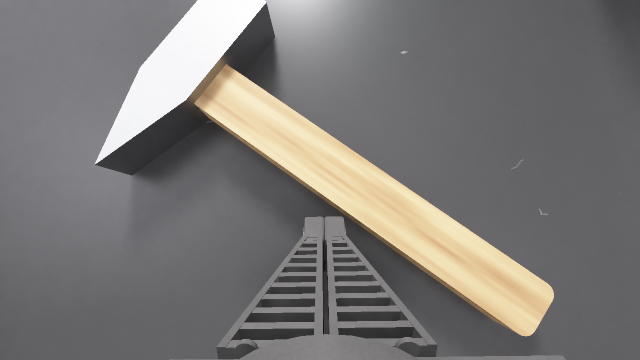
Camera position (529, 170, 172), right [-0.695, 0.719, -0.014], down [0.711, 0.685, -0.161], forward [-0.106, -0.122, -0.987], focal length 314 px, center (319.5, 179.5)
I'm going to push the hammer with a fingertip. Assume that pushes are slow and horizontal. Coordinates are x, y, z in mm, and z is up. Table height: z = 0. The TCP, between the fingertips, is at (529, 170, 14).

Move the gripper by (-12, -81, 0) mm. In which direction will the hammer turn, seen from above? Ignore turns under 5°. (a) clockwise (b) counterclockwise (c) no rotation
b

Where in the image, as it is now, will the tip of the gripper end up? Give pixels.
(229, 108)

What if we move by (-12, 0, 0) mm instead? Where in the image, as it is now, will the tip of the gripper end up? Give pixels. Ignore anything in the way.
(340, 214)
